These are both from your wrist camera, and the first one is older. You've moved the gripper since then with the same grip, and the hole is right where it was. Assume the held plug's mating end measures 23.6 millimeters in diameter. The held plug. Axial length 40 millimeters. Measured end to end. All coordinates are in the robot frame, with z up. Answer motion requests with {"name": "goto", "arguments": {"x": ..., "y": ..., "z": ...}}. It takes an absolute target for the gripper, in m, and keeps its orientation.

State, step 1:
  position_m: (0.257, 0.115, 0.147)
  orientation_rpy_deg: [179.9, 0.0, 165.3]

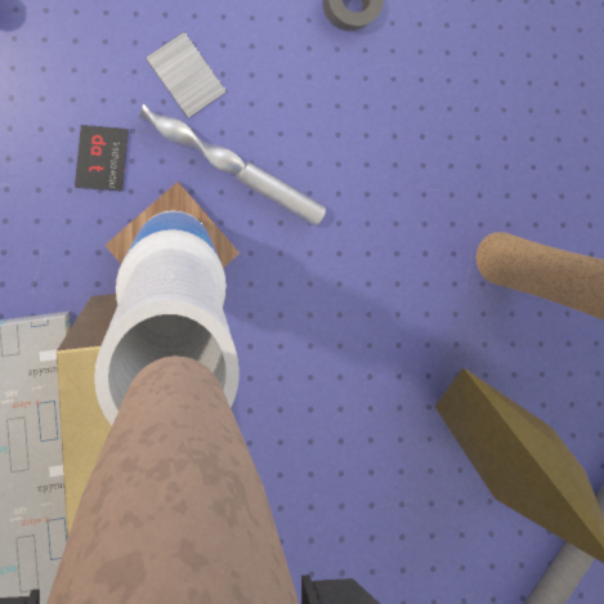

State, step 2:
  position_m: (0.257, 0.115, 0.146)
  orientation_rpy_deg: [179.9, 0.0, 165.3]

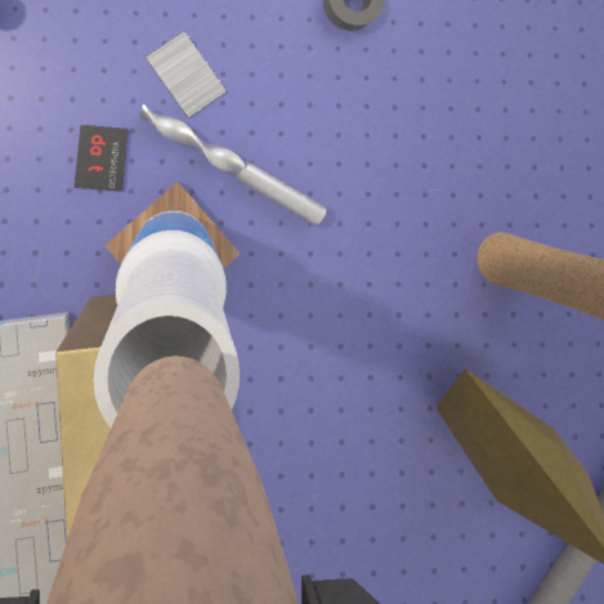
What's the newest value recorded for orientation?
[179.9, 0.0, 165.3]
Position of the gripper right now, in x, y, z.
(0.257, 0.115, 0.146)
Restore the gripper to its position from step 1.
{"name": "goto", "arguments": {"x": 0.257, "y": 0.115, "z": 0.147}}
